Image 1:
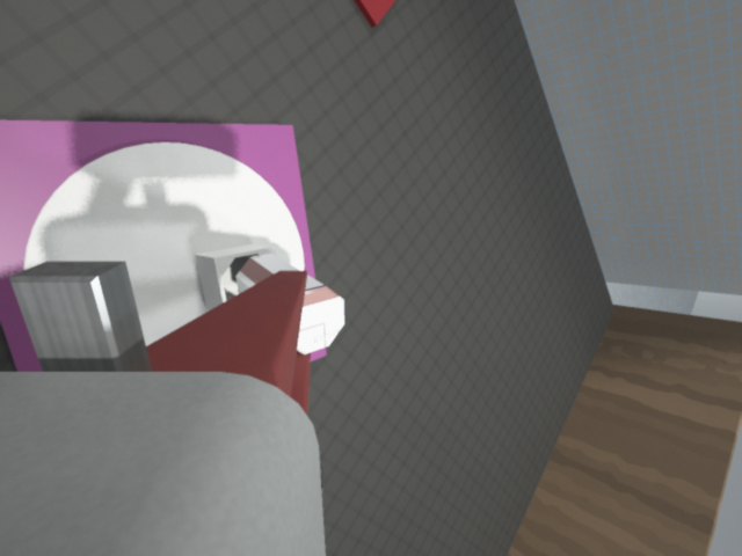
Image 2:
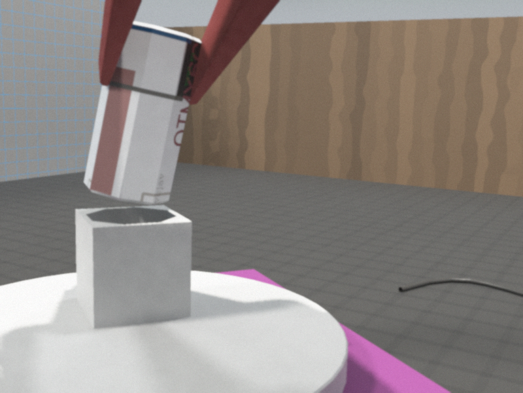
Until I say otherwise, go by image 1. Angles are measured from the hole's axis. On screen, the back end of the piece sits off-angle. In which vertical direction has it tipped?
Down

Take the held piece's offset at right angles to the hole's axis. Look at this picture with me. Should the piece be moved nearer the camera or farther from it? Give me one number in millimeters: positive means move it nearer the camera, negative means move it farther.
+3.0 mm

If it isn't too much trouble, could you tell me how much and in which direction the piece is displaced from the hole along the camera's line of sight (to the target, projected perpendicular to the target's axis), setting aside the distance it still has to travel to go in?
3.0 mm away from the camera

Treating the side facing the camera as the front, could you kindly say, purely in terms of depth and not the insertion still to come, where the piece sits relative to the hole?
Behind it

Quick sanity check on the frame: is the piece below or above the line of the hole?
Above

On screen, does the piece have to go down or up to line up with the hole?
Down
